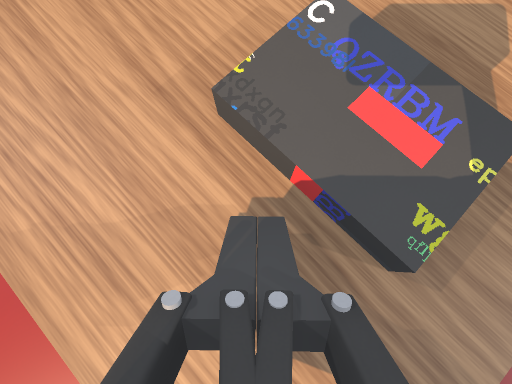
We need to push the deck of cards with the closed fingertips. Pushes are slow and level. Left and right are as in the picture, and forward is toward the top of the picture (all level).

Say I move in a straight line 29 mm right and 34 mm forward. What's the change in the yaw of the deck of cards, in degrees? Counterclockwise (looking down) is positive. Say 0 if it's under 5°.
0
